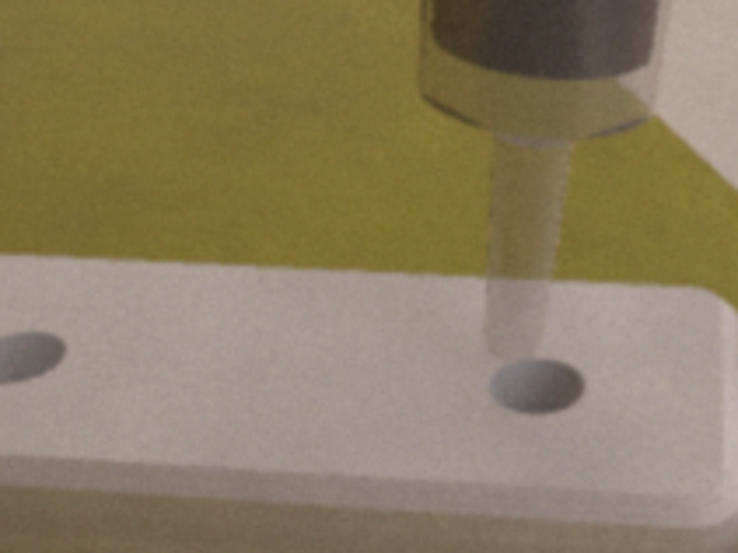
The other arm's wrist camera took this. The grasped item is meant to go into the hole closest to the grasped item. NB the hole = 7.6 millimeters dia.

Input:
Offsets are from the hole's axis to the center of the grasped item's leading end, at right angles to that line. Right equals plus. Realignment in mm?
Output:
2 mm
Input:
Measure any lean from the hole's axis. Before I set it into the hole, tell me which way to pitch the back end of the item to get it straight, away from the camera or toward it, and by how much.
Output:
Toward the camera by 2°
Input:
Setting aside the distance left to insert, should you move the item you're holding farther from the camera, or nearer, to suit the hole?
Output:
Nearer
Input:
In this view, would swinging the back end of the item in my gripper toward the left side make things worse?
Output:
No
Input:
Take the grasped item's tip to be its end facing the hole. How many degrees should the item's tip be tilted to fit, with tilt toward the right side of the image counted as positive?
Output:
6°
